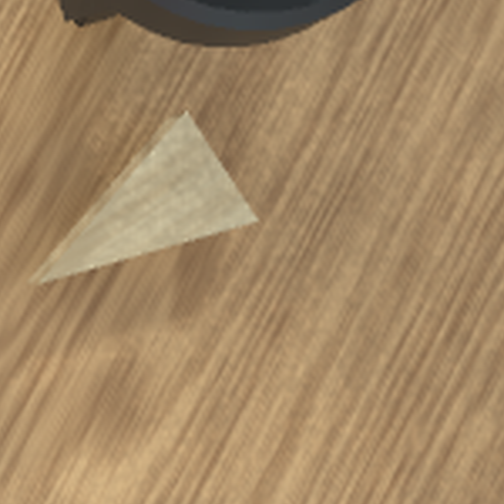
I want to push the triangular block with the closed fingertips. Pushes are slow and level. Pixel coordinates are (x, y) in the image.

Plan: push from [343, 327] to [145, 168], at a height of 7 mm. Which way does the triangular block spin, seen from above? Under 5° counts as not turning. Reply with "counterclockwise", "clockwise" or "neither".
counterclockwise
